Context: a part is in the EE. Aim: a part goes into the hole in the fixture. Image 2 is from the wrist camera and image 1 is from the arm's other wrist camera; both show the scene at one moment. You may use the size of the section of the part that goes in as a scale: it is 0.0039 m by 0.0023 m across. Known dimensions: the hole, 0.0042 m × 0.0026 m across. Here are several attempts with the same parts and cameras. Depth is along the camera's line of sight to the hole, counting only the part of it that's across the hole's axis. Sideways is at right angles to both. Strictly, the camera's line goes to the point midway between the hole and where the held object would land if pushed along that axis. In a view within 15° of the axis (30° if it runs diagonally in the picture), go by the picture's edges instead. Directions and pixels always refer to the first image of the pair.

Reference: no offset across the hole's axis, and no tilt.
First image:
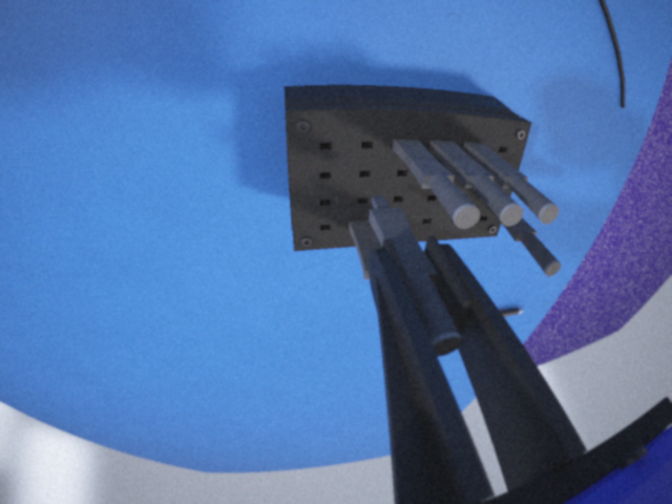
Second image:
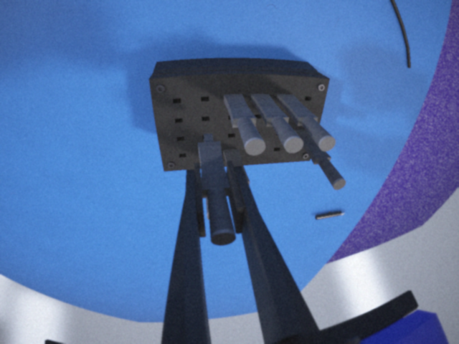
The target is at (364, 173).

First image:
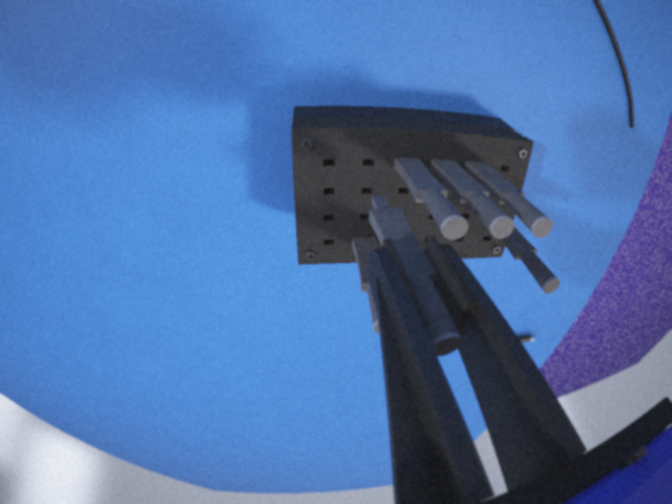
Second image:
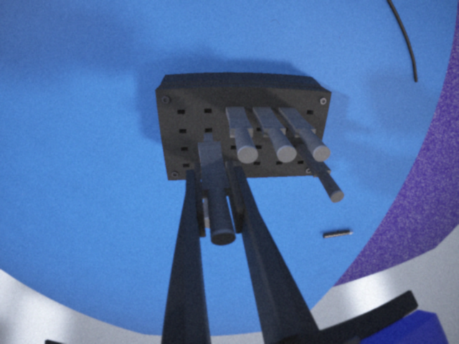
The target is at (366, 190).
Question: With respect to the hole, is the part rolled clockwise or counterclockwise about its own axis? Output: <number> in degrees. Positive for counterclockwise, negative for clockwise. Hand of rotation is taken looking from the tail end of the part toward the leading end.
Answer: 0
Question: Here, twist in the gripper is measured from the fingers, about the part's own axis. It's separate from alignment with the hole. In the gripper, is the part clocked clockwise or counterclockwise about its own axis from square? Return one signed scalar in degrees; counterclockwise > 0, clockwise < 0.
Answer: 0
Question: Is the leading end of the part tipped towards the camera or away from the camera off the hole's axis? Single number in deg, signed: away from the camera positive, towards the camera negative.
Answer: -6
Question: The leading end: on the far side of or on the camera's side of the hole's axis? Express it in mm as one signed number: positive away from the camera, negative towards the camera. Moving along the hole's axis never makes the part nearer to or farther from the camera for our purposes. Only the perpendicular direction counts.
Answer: -5.3
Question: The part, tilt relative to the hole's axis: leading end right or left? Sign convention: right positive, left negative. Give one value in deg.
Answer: -2
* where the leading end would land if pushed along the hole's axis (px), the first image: (367, 176)
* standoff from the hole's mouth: 19.3 mm

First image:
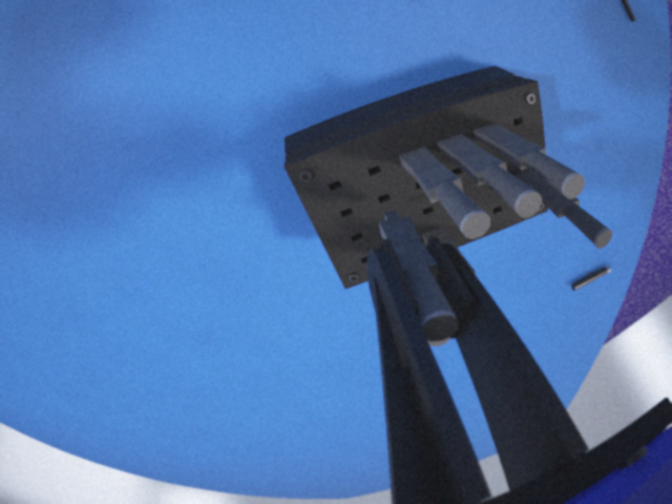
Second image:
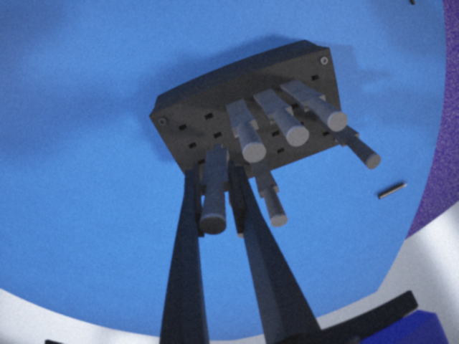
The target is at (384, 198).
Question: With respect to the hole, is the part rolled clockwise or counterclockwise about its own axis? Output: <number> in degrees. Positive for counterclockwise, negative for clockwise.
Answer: -11
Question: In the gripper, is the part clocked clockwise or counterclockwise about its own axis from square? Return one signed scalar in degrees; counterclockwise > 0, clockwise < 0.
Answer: 10
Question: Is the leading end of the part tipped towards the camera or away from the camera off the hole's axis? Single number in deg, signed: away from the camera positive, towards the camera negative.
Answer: 8
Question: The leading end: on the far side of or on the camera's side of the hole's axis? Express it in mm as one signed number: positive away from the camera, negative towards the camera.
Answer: 0.8
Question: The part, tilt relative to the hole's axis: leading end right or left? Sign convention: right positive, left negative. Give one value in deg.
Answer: 1
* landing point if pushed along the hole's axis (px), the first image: (383, 200)
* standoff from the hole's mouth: 10.4 mm
